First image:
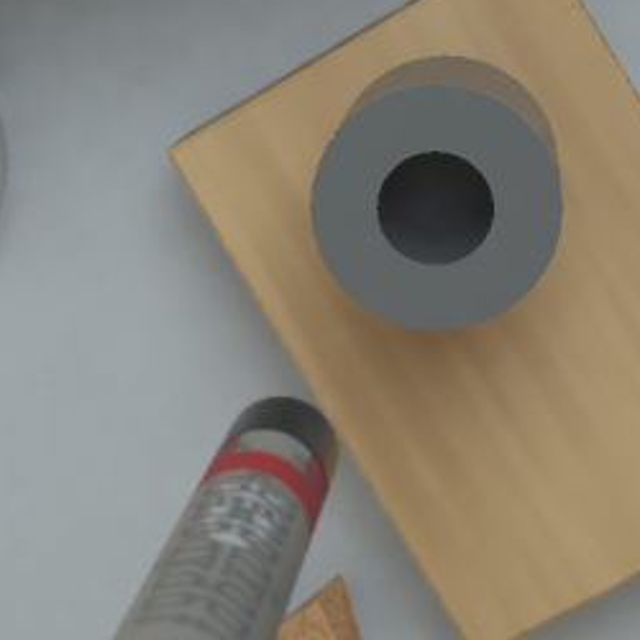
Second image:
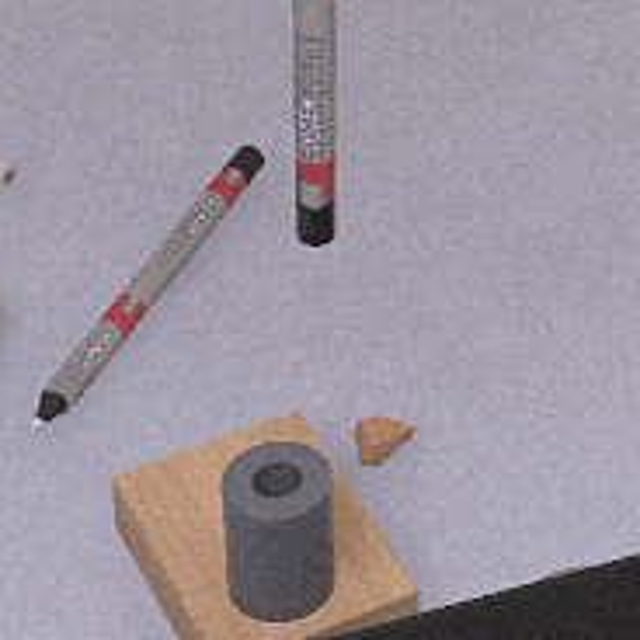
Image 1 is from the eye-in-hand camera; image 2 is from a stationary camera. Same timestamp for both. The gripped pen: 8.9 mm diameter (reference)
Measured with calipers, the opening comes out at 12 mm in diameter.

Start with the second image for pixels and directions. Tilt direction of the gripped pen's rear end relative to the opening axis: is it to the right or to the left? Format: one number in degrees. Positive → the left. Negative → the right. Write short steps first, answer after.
Leading end at (316, 236)
50 mm back along its center line: (314, 59)
If it were straight, that would be at (310, 58)
The difference has a component of 3.8 px to the right
At about 4.68 px/mm, that's 3.8 / 4.68 = 0.8 mm
Its rear end leans asin(0.8 / 50) = 1° that way, so its leading end points to the left
Answer: -1
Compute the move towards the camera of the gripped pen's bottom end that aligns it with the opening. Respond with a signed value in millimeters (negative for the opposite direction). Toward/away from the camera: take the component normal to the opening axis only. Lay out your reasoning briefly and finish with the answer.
Leading end at (316, 236), opening at (277, 479)
Gap along the axis ≈ 66.4 mm
Pushed straight in, it lands at (323, 452)
Its miss has a component of 23.5 px further from the camera
Scale that way ≈ 3.01 px/mm
Offset = 23.5 / 3.01 = 7.8 mm
Answer: 7.8
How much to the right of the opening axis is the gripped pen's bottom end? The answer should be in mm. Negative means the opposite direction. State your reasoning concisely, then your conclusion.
Leading end at (316, 236), opening at (277, 479)
Gap along the axis ≈ 66.4 mm
Pushed straight in, it lands at (323, 452)
Its miss has a component of 47.3 px to the right
Scale that way ≈ 4.3 px/mm
Offset = 47.3 / 4.3 = 11.0 mm
Answer: 11.0
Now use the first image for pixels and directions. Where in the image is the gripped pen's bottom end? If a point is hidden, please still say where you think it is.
(283, 448)
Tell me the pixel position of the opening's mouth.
(435, 208)
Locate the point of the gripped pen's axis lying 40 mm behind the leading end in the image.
(215, 597)
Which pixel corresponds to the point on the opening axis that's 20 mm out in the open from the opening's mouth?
(428, 239)
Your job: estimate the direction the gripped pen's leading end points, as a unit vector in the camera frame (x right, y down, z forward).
[0.24, -0.14, 0.96]
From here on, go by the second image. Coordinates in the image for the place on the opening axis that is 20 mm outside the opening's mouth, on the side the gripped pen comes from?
(274, 416)
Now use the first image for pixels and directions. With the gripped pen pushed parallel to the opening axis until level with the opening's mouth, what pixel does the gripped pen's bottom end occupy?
(341, 295)
